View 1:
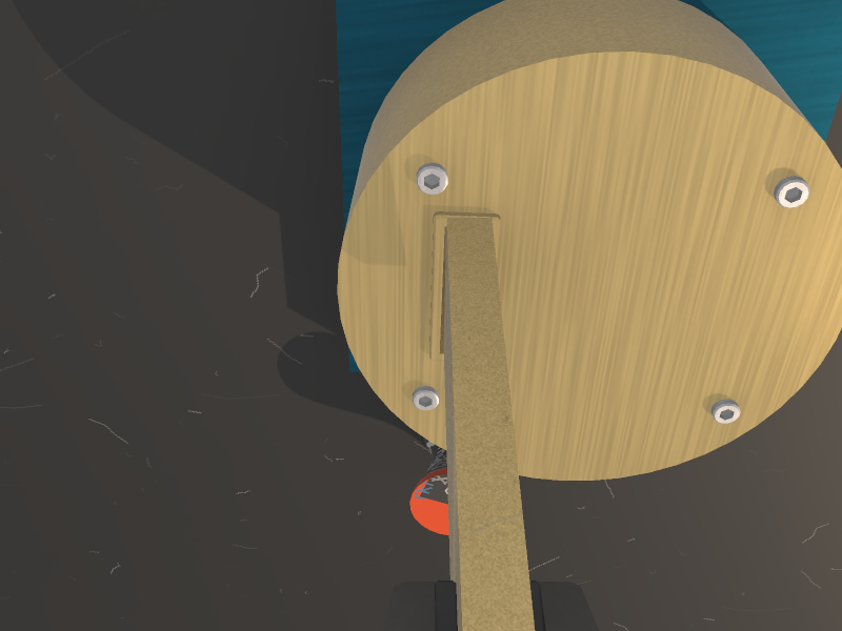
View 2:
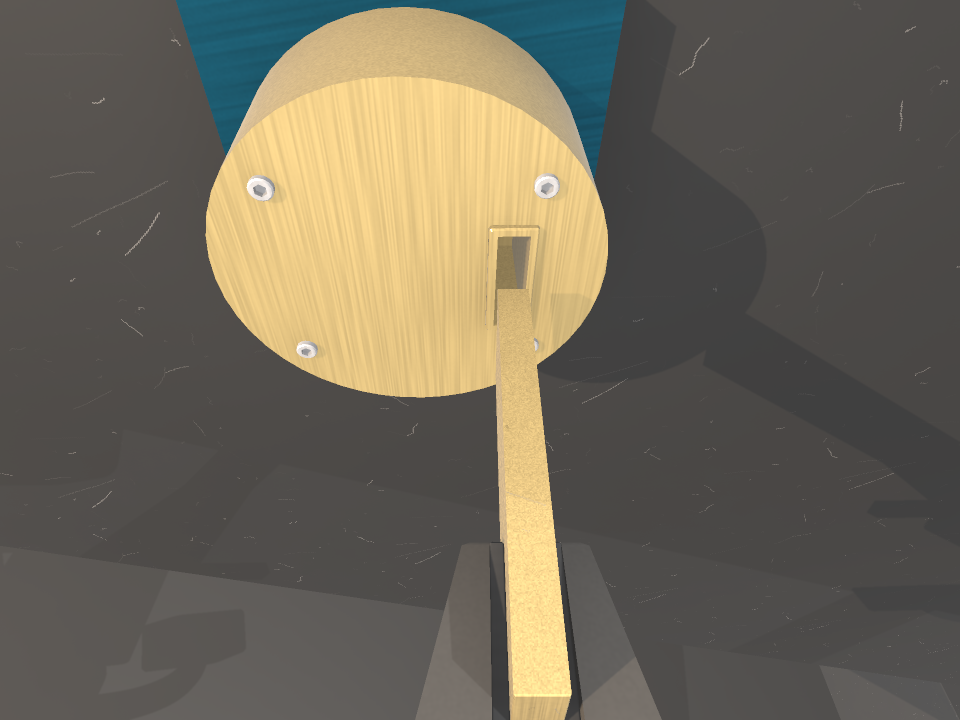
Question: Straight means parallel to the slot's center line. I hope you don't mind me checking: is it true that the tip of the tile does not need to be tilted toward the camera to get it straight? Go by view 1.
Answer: Yes

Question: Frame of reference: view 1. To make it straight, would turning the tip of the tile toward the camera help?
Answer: No

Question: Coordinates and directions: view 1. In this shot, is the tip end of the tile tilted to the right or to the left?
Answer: It's tilted to the left.

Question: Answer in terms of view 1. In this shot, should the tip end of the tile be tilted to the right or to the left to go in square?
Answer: It should be tilted to the right.

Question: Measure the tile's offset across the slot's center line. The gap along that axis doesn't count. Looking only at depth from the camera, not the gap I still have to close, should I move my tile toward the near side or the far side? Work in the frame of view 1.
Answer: Toward the far side.
